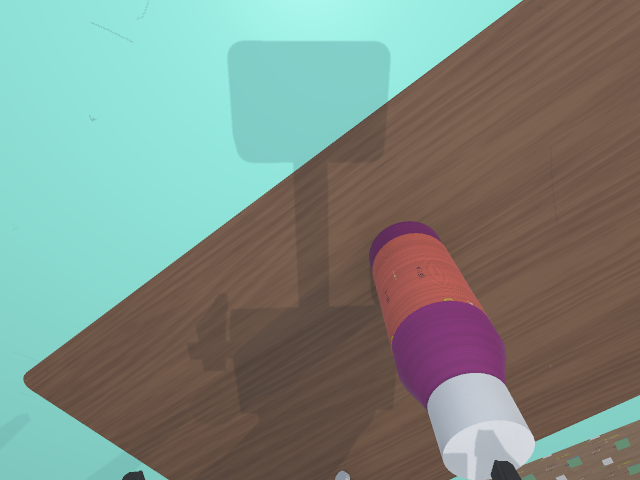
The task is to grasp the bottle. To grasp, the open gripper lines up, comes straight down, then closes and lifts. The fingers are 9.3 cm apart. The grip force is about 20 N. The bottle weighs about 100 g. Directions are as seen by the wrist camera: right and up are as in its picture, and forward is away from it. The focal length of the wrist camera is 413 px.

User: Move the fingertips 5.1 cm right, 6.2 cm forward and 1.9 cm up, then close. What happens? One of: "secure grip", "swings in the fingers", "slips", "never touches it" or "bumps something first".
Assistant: secure grip

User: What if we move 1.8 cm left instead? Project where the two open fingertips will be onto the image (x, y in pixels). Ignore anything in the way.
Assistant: (75, 477) and (423, 467)
